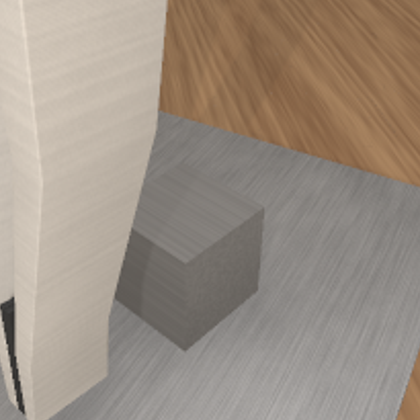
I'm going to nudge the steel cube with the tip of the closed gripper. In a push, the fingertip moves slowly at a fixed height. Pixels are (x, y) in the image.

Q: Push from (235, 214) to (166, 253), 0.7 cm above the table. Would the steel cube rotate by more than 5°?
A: Yes.
